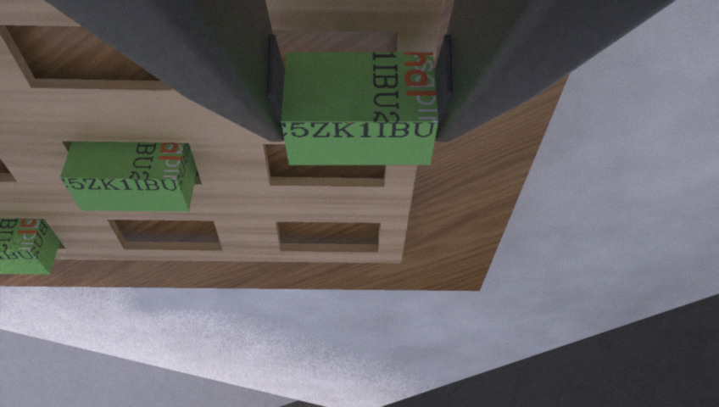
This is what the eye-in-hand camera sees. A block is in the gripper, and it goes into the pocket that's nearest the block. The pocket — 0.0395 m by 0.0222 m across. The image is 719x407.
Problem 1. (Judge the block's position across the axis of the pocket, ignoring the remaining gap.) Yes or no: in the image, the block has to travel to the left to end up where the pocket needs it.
Yes
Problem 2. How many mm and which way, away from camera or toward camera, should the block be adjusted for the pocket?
5 mm away from the camera.
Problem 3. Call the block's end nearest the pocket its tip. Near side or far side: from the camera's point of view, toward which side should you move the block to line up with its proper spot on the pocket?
Far side
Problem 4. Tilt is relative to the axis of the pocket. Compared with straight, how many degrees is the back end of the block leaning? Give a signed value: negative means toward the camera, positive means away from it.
+5°
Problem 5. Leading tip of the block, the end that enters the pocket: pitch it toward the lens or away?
Away
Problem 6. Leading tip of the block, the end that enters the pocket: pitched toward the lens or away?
Toward the lens
